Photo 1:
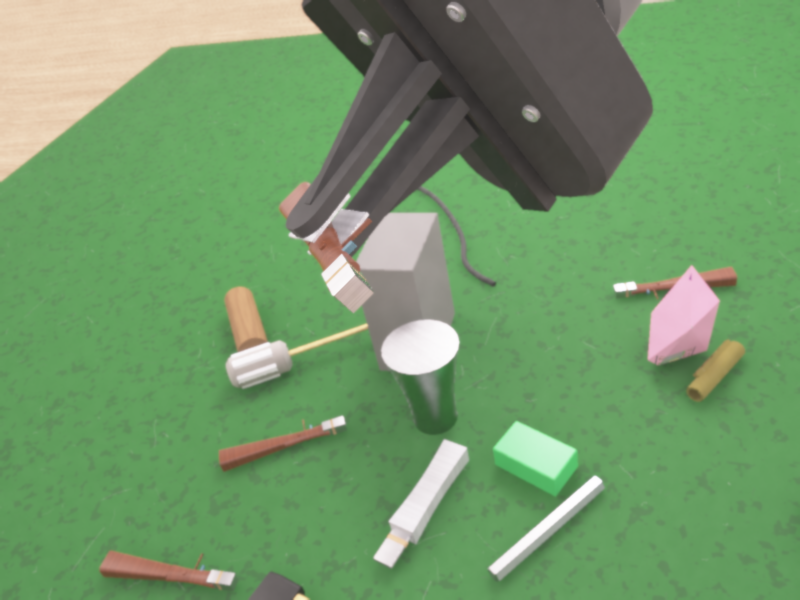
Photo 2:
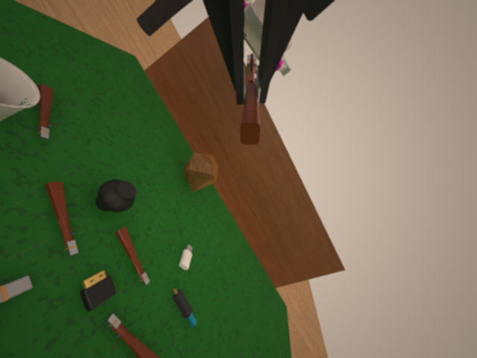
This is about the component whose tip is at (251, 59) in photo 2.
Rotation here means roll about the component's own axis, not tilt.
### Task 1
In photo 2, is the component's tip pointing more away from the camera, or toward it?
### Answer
Away
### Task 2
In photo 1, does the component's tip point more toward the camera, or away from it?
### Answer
Toward
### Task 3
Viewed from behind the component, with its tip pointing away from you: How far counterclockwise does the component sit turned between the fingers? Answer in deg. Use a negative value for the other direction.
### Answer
0
